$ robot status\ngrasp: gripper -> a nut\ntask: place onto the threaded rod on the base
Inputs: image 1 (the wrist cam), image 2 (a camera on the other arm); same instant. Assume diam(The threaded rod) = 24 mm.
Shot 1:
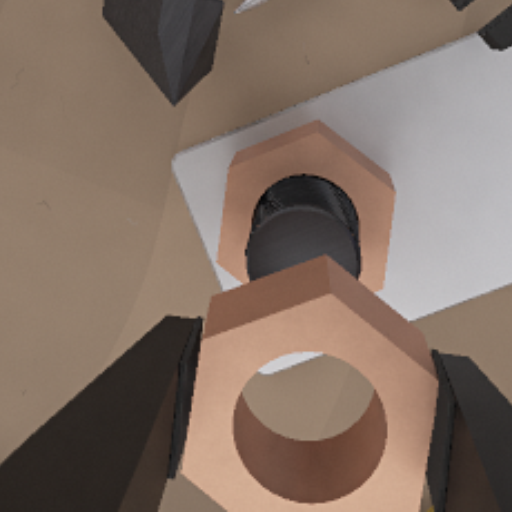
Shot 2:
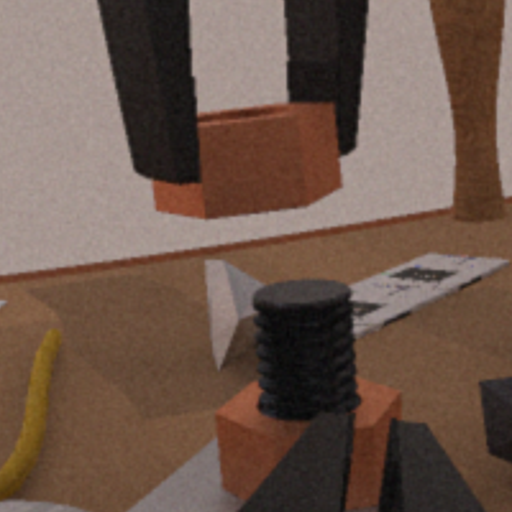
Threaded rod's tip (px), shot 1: [302, 263]
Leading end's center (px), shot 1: [306, 373]
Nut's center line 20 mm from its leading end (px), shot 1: [309, 426]
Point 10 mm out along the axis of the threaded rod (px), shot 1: [301, 278]
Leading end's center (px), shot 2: [249, 199]
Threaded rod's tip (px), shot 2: [301, 290]
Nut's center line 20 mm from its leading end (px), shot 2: [239, 116]
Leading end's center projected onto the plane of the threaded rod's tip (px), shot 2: [256, 284]
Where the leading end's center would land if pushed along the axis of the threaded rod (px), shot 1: [308, 332]
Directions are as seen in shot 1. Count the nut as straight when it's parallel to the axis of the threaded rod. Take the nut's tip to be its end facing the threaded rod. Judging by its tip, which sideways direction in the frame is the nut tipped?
Left
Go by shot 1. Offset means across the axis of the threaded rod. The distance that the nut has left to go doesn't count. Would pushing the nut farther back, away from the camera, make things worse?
Yes
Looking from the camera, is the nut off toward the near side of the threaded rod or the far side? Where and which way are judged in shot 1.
Far side
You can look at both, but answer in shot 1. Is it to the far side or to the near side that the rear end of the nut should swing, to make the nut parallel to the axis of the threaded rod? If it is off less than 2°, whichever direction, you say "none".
none
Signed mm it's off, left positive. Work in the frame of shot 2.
11 mm
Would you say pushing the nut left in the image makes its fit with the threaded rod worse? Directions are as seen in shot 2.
Yes
